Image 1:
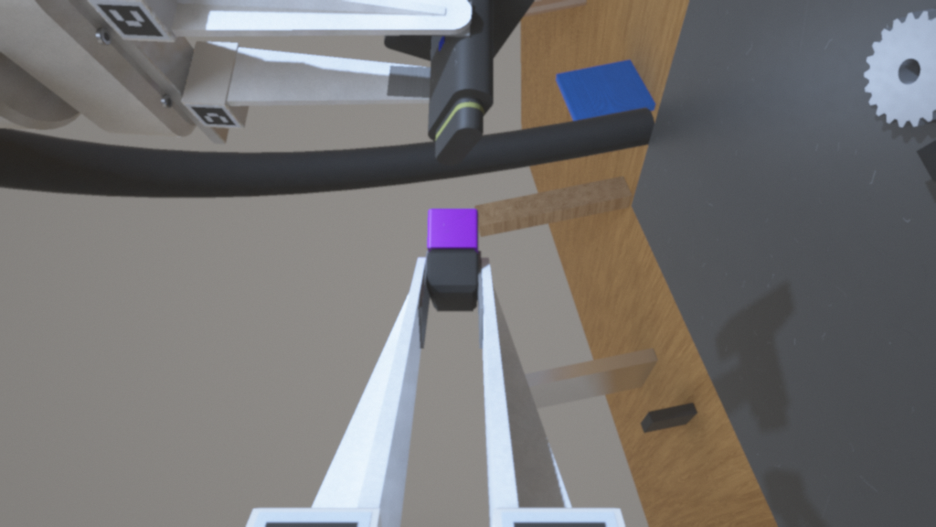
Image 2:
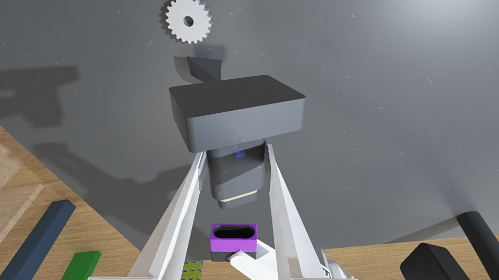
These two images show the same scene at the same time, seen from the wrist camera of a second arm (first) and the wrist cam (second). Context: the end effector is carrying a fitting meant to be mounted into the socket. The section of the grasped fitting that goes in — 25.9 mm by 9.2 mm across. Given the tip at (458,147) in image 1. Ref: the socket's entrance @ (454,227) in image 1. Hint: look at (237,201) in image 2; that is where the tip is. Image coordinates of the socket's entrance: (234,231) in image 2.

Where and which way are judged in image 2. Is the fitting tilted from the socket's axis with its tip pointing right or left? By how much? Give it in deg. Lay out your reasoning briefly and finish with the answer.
Tip at (237,201)
50 mm back along its center line: (235,130)
If it were straight, that would be at (238,131)
The difference has a component of 2.5 px left
At about 1.87 px/mm, that's 2.5 / 1.87 = 1.3 mm
Its rear end leans asin(1.3 / 50) = 1° that way, so its tip points right
Answer: 1 degree right
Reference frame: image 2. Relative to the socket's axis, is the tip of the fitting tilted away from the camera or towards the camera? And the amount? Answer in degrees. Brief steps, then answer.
If it were straight, the fitting would be seen about 47° from end-on
It's seen about 48° from end-on
Its rear end leans 48 - 47 = 1° away from the camera, so its tip points towards the camera
Answer: 1 degree towards
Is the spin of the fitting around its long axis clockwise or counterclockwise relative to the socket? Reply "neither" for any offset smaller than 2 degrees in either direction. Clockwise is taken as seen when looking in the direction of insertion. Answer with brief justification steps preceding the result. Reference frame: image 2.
Across its tip, its midline runs from (219,206) to (255,195)
Matched to the socket, that would run from (218,201) to (257,200)
So it's rolled about 24° counterclockwise
Answer: Counterclockwise
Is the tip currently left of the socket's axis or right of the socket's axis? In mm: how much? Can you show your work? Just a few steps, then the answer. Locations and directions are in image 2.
Tip at (237,201), socket at (234,231)
Gap along the axis ≈ 26.3 mm
Pushed straight in, it lands at (237,230)
Its miss has a component of 3.8 px right
Scale that way ≈ 1.49 px/mm
Offset = 3.8 / 1.49 = 2.6 mm
Answer: 2.6 mm right
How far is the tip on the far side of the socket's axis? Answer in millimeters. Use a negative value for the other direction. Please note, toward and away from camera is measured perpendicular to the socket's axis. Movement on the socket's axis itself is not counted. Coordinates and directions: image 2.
1.0
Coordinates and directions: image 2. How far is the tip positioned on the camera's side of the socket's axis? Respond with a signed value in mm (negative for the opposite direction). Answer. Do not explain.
-1.0
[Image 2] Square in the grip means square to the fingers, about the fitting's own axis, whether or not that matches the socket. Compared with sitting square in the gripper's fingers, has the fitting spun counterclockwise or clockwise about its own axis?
Counterclockwise
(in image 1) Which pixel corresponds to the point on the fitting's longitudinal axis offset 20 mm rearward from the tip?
(459,94)
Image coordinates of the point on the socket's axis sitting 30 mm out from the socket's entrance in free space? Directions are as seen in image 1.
(455,141)
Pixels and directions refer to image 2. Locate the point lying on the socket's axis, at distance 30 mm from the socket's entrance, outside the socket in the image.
(233,197)
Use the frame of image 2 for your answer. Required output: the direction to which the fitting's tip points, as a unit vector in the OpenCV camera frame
[0.00, 0.87, 0.49]
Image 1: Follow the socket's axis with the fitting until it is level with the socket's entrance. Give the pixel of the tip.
(457,224)
